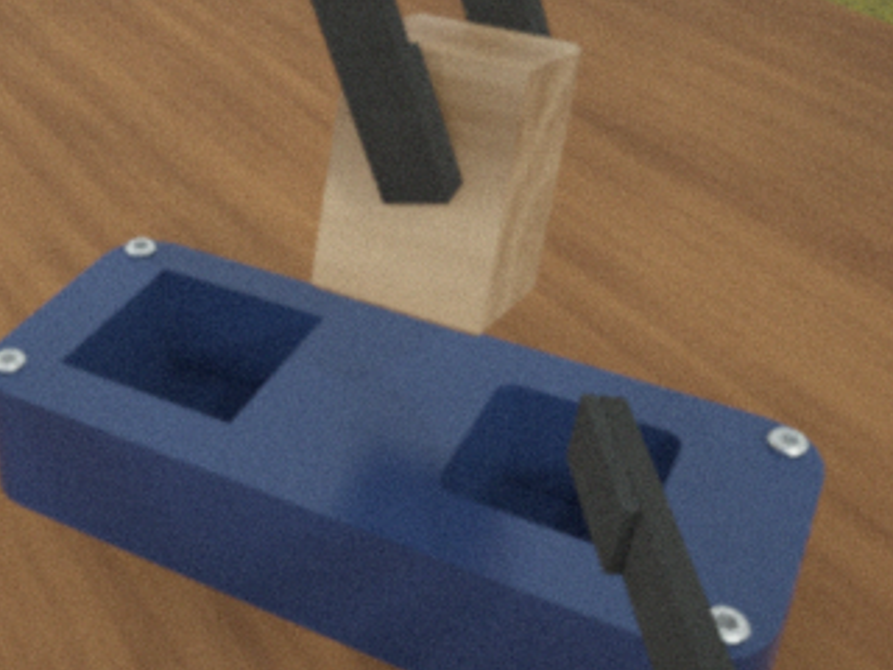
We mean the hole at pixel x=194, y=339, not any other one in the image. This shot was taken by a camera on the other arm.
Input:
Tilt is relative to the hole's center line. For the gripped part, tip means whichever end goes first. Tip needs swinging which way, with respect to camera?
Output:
Away from the camera.

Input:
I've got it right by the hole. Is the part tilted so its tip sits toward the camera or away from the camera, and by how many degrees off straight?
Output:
Tip toward the camera, 13°

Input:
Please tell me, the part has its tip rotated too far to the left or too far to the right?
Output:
Too far to the left.

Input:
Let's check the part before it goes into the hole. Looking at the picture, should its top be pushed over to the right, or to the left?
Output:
Left

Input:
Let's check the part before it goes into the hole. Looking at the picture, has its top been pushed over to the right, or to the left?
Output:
Right

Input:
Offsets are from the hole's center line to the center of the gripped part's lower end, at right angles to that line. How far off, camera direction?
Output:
16.8 mm too close to the camera.

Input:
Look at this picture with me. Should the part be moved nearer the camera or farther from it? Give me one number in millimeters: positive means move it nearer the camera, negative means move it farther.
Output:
-16.8 mm

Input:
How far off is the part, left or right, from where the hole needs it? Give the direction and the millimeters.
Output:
33.7 mm right
